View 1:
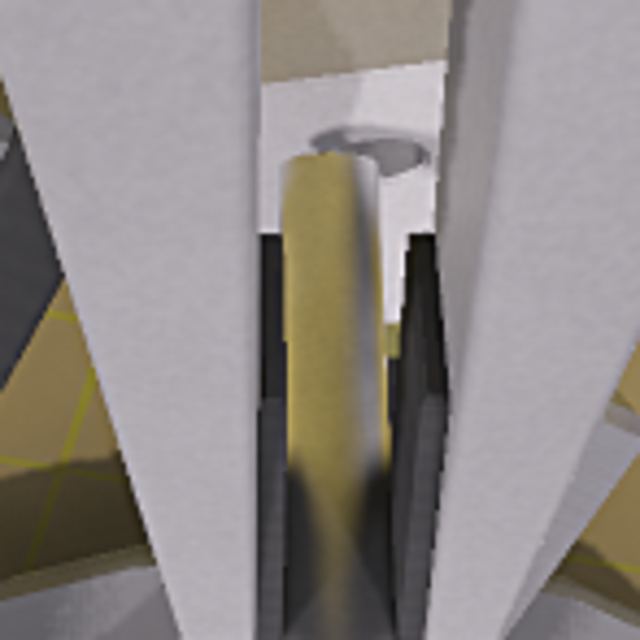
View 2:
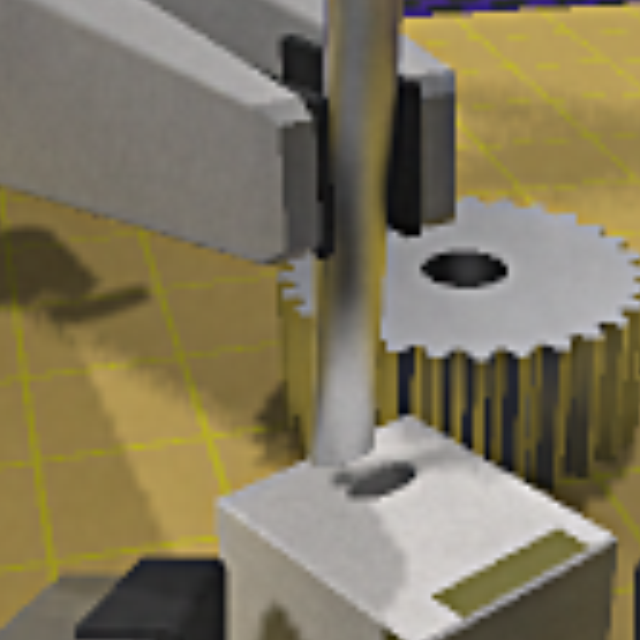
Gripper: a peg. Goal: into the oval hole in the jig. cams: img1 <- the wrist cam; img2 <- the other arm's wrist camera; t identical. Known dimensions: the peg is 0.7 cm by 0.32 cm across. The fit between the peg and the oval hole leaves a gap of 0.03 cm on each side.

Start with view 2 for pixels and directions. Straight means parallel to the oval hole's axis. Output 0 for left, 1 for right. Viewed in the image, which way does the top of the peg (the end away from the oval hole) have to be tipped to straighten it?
0
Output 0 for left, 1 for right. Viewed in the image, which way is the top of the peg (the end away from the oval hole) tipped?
1
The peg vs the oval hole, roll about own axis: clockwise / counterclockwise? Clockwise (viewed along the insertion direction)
Clockwise
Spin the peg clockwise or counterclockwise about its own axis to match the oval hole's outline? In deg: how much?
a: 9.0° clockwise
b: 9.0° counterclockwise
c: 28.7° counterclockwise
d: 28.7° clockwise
b
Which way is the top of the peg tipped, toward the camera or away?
toward
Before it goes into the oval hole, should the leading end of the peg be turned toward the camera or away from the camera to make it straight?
toward
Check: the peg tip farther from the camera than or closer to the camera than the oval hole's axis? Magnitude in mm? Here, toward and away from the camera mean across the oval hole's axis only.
0.4 mm farther
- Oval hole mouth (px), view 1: [371, 164]
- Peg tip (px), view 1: [328, 164]
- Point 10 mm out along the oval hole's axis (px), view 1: [376, 266]
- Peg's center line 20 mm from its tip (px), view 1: [333, 402]
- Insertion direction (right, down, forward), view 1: [0.02, -0.84, 0.55]
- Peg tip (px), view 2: [341, 456]
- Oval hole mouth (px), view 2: [382, 480]
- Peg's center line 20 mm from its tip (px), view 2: [350, 276]
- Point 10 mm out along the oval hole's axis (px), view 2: [382, 390]
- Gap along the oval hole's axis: 2.5 mm
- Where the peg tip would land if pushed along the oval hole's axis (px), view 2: [341, 478]
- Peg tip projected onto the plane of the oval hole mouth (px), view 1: [328, 139]
